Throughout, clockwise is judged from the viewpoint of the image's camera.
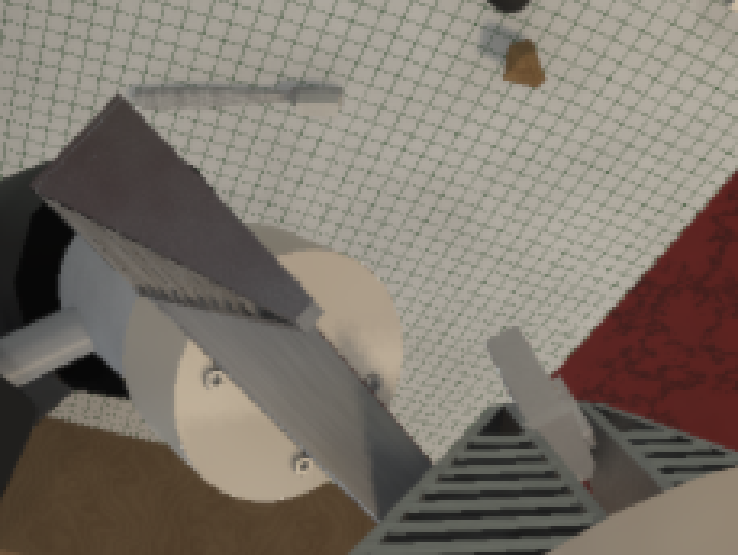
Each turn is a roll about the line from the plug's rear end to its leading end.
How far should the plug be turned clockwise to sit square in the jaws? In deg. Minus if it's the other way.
28.7
